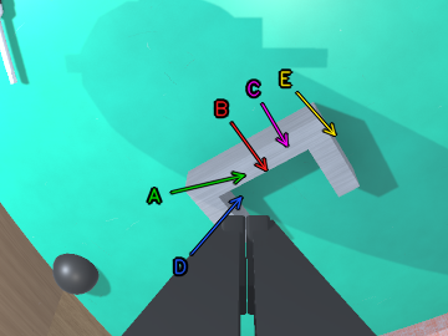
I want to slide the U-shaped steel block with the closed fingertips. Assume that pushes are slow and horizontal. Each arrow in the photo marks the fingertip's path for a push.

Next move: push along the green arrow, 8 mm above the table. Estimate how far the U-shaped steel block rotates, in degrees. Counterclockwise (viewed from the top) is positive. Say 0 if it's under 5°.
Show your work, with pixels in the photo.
The push goes from [171, 192] to [243, 175].
In the photo, it goes mostly right.
The center of mass is at [266, 171]. Projected to the push's height, it's at [265, 167].
The push's line passes through the center of mass.
Pushing right, through the center of mass, slides it with almost no turn.
Answer: 0
